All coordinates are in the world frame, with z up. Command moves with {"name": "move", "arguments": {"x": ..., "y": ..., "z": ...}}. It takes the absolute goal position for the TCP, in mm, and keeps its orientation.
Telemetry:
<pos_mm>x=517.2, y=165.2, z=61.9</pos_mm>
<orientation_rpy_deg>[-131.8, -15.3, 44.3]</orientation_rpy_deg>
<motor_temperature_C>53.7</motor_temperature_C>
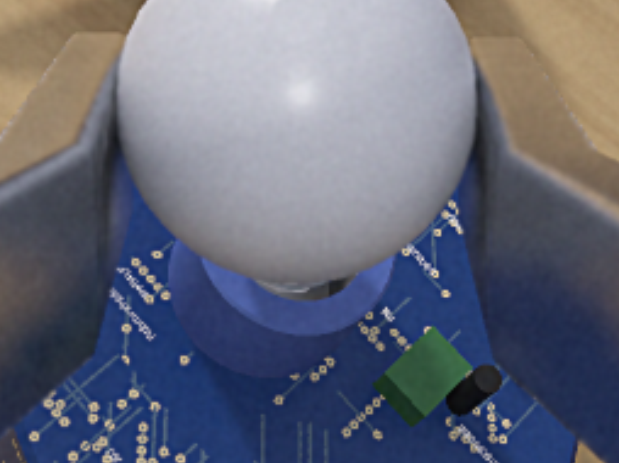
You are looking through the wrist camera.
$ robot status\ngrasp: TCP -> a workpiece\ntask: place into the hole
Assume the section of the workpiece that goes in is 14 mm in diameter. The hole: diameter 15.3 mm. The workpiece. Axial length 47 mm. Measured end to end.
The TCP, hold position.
{"name": "move", "arguments": {"x": 517.2, "y": 165.2, "z": 61.9}}
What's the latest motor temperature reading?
53.7 C
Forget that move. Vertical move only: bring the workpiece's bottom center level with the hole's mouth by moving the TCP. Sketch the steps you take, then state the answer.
Now at x=517.2, y=165.2, z=61.9
Move by x=0.0, y=0.0, z=-3.6
x: 517.2 + 0.0 = 517.2
y: 165.2 + 0.0 = 165.2
z: 61.9 - 3.6 = 58.3
Answer: {"name": "move", "arguments": {"x": 517.2, "y": 165.2, "z": 58.3}}
